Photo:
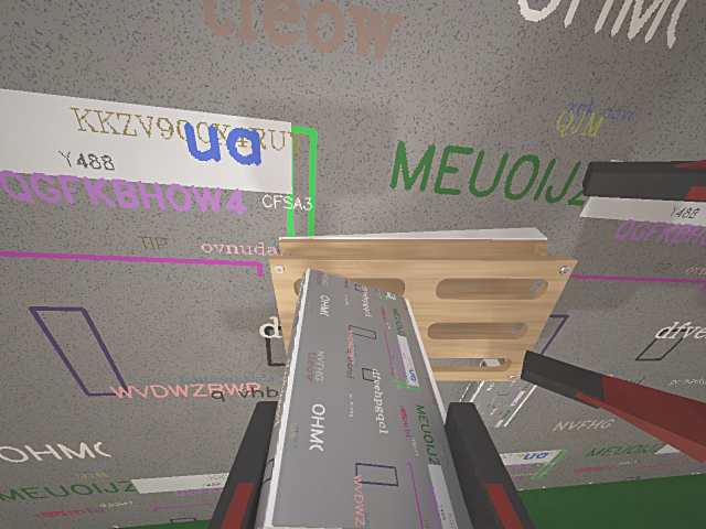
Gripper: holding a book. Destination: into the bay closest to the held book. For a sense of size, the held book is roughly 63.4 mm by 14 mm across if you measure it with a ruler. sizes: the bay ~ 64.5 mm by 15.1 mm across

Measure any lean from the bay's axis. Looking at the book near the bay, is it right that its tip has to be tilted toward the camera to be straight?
No
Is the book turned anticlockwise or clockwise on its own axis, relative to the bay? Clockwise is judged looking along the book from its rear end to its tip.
clockwise
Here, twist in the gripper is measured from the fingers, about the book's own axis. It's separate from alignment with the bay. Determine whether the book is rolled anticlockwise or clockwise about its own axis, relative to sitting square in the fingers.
clockwise
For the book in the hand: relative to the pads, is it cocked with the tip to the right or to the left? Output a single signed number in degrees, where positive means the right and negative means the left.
-3
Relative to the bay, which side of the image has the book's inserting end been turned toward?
Left
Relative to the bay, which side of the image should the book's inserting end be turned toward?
Right
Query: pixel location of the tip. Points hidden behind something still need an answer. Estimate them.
[355, 292]
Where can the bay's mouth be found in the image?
[349, 288]
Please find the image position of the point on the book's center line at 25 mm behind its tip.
[358, 325]
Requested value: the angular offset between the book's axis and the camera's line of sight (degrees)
41
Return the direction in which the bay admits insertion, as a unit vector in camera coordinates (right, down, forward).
[0.00, -0.51, 0.86]
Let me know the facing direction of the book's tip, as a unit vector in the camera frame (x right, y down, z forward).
[-0.05, -0.57, 0.82]
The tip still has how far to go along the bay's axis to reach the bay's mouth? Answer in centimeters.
0.30 cm
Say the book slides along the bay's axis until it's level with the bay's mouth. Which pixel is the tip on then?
[355, 289]
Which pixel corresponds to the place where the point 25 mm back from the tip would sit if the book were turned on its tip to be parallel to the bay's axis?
[356, 322]
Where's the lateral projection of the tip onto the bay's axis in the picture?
[349, 291]
